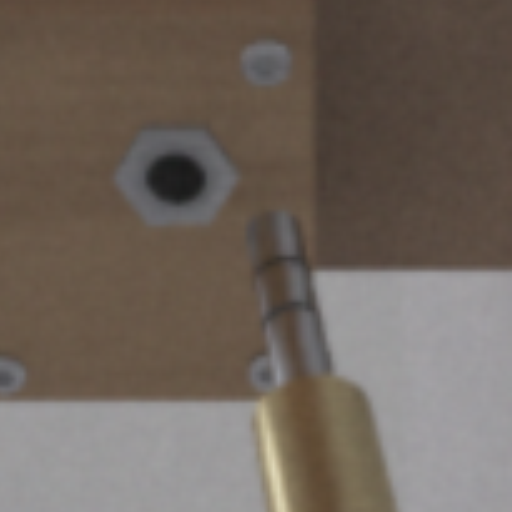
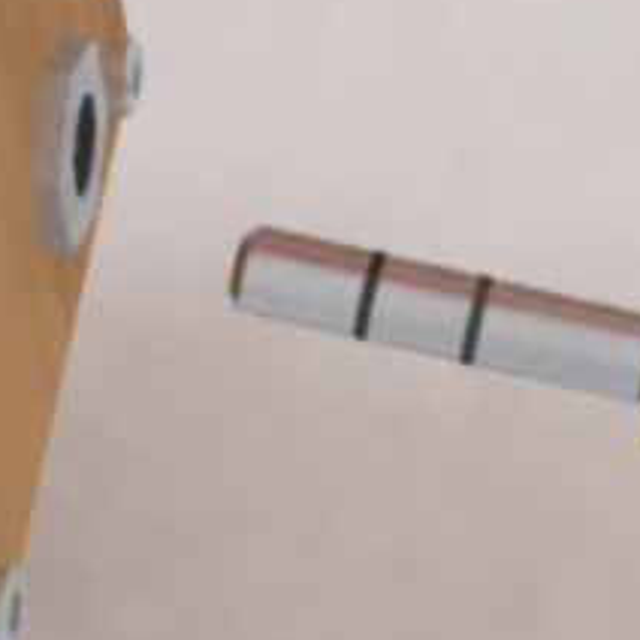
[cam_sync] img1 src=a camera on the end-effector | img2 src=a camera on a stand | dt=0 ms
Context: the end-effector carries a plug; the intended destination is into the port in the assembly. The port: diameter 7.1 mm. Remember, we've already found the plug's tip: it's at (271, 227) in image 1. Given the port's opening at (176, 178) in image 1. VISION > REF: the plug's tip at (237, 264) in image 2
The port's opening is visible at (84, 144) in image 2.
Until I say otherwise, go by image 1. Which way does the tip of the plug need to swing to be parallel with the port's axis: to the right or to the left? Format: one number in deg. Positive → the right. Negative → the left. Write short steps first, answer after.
Tip at (271, 227)
30 mm back along its center line: (312, 418)
If it were straight, that would be at (270, 396)
The difference has a component of 44.4 px to the right
At about 10.4 px/mm, that's 44.4 / 10.4 = 4.3 mm
Its tail end leans asin(4.3 / 30) = 8° that way, so its tip points to the left
Answer: 8
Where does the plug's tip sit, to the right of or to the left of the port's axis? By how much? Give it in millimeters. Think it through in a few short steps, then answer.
Tip at (271, 227), port at (176, 178)
Gap along the axis ≈ 9.5 mm
Pushed straight in, it lands at (272, 184)
Its miss has a component of 96.5 px to the right
Scale that way ≈ 8.49 px/mm
Offset = 96.5 / 8.49 = 11.4 mm
Answer: 11.4 mm right
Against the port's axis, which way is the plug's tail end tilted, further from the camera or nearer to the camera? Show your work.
Tip at (271, 227)
30 mm back along its center line: (312, 418)
If it were straight, that would be at (270, 396)
The difference has a component of 22.8 px further from the camera
At about 8.15 px/mm, that's 22.8 / 8.15 = 2.8 mm
Its tail end leans asin(2.8 / 30) = 5° that way, so its tip points nearer to the camera
Answer: further
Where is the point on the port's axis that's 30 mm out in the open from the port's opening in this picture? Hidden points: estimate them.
(157, 331)
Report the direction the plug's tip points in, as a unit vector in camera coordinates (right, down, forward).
[-0.16, -0.60, 0.79]
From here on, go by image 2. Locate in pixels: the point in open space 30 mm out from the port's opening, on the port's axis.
(531, 172)
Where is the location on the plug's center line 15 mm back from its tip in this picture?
(448, 313)
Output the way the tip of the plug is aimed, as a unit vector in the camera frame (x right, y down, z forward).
[-0.97, -0.23, -0.01]
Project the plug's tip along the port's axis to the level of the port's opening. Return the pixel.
(100, 255)
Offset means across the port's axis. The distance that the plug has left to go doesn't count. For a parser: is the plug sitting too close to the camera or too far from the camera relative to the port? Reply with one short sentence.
It is too far from the camera.
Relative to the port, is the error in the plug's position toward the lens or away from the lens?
Away from the lens
